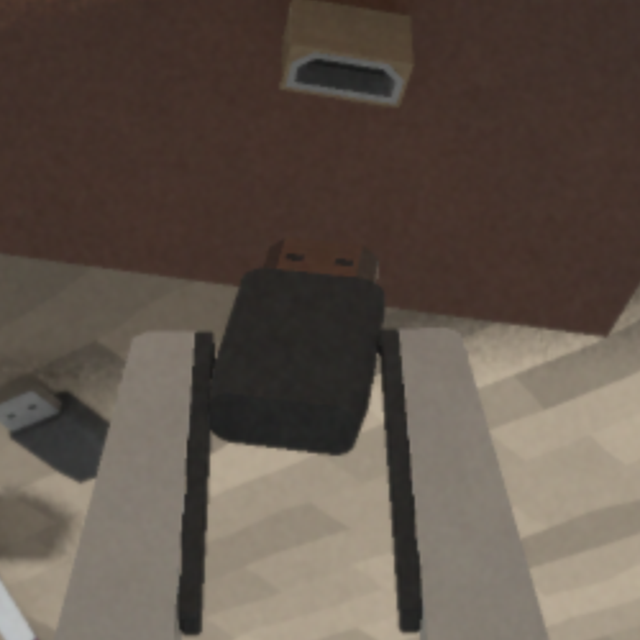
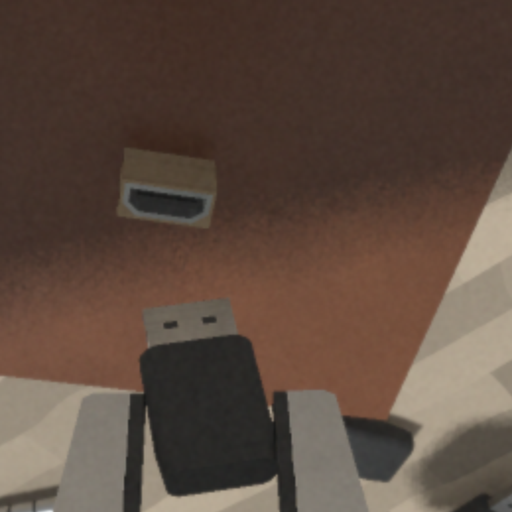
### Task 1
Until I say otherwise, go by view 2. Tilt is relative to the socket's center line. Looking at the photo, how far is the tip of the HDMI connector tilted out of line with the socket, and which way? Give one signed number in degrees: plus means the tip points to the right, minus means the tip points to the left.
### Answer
-9°
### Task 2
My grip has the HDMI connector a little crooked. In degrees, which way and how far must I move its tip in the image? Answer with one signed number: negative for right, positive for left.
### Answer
-9°
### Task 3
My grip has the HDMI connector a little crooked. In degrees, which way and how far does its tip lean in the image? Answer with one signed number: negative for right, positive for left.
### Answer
9°
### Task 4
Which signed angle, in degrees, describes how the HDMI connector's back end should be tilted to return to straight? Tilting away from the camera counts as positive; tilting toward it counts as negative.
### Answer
-10°
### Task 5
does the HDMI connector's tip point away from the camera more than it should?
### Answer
no
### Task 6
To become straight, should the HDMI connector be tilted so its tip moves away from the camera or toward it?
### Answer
It should be tilted so its tip moves away from the camera.
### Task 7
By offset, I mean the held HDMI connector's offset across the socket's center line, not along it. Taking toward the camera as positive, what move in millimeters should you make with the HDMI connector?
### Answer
-2 mm
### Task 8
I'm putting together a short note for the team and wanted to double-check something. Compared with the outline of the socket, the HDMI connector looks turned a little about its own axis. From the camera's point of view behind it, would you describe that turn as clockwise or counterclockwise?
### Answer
Counterclockwise
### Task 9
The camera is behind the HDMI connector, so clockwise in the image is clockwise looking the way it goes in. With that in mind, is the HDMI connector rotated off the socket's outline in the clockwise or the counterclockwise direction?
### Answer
It's rotated off in the counterclockwise direction.
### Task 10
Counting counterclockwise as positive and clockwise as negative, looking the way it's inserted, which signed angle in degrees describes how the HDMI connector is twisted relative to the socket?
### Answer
11°
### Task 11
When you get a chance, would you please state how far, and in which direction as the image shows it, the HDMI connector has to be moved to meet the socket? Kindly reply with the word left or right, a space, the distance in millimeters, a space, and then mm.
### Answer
left 3 mm
